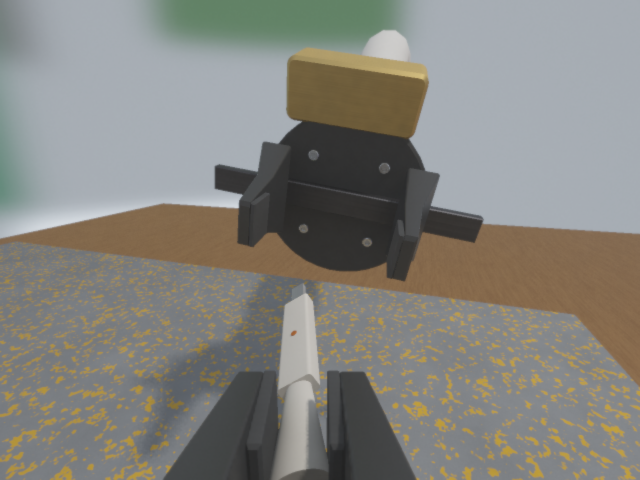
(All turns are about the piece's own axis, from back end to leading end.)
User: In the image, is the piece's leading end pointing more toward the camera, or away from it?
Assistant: away
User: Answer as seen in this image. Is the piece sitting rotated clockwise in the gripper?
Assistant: no
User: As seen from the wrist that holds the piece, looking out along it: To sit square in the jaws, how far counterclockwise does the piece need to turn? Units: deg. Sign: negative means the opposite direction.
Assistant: -31.2
